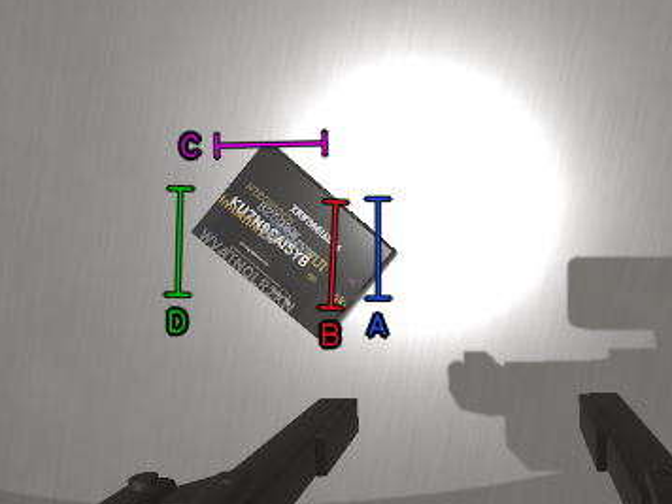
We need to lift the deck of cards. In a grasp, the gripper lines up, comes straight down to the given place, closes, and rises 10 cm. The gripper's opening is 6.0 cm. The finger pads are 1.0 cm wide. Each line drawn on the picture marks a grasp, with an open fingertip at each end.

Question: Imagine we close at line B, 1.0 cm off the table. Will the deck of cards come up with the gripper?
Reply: No.
